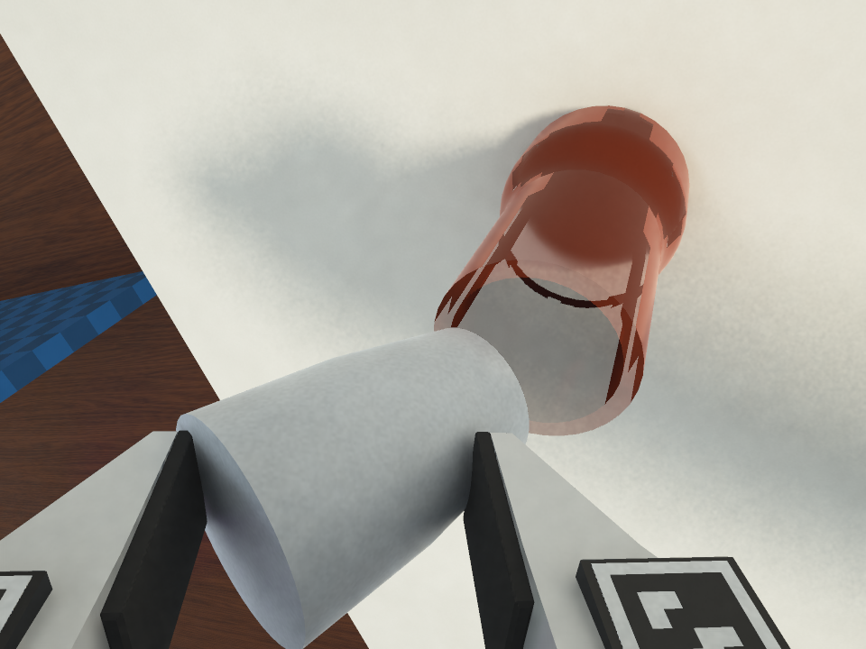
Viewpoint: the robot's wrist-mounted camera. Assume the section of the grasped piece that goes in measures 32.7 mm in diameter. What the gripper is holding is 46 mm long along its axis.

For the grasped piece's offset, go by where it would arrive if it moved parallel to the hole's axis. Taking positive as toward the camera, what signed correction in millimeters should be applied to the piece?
+4.7 mm
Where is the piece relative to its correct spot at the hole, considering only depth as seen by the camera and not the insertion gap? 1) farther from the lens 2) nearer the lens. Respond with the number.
1
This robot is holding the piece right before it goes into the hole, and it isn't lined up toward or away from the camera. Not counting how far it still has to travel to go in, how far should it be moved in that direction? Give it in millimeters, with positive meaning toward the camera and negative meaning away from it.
+4.7 mm
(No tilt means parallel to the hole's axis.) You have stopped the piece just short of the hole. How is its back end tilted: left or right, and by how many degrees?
Left, 27°
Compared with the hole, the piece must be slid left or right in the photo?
Right
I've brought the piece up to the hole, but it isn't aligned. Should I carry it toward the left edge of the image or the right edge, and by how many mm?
The right edge, 6.9 mm
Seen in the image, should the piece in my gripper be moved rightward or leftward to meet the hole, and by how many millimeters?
Rightward, 6.9 mm
